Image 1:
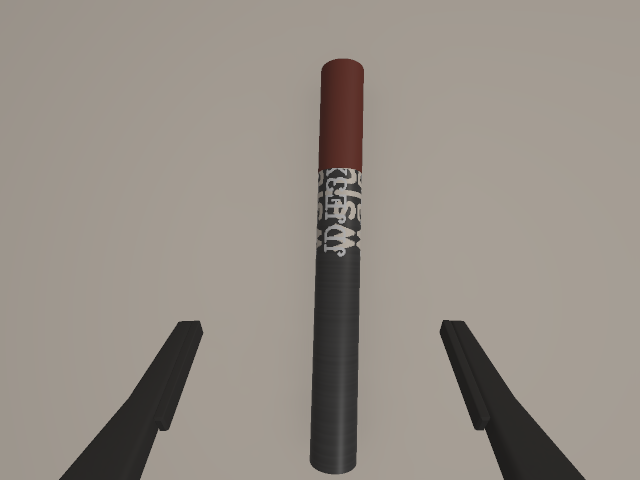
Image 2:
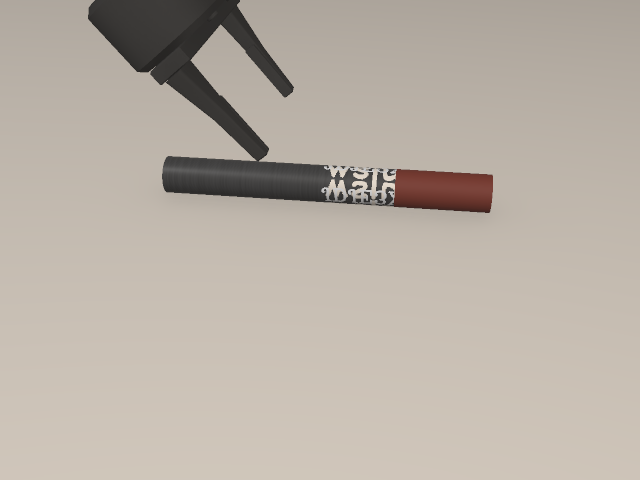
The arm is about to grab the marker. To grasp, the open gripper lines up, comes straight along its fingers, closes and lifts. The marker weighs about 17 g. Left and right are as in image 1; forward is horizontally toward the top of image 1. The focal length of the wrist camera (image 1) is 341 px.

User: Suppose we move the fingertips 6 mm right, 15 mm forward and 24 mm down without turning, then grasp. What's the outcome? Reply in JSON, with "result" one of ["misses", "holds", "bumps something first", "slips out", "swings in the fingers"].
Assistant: {"result": "holds"}

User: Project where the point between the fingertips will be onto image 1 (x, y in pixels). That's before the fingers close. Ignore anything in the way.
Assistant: (337, 273)

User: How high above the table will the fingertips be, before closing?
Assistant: 10 mm

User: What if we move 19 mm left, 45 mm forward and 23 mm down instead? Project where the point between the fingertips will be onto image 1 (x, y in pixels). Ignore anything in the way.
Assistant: (268, 189)
